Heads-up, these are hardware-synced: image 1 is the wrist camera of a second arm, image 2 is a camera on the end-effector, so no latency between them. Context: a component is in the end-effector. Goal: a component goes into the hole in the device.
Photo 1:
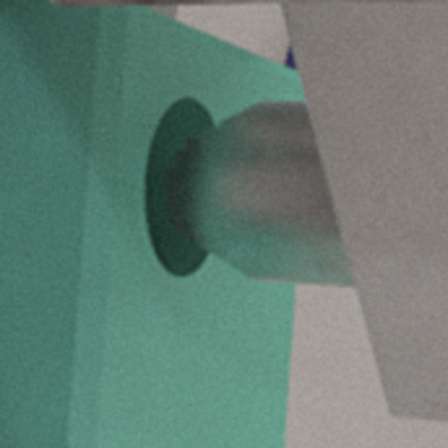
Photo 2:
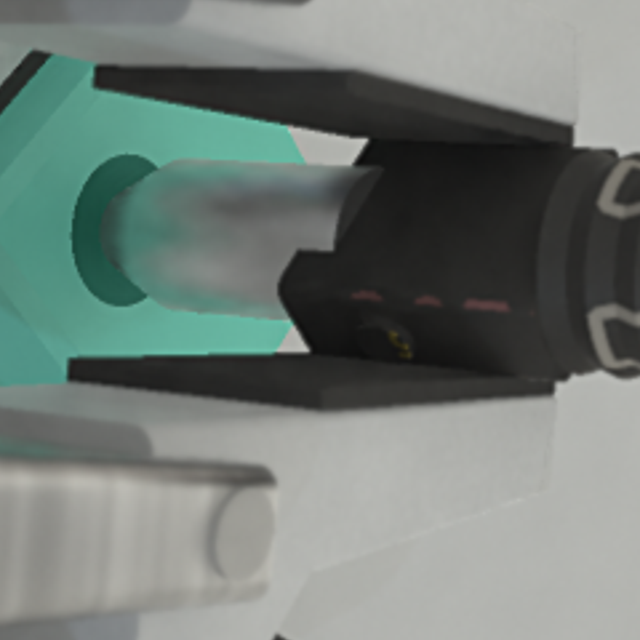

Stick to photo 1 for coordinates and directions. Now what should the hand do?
It's lined up and straight, so slide it straight in.
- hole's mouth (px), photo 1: [186, 187]
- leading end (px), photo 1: [188, 187]
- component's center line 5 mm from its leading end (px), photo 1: [256, 190]
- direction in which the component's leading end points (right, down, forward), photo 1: [-0.91, -0.06, 0.42]
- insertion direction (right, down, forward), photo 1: [-0.91, -0.06, 0.42]
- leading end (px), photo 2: [128, 230]
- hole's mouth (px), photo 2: [127, 230]
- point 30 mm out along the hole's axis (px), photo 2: [453, 253]
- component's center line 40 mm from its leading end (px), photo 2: [579, 262]
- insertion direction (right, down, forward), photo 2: [-0.92, -0.05, 0.39]
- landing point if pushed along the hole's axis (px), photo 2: [127, 230]
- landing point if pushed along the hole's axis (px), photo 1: [186, 187]
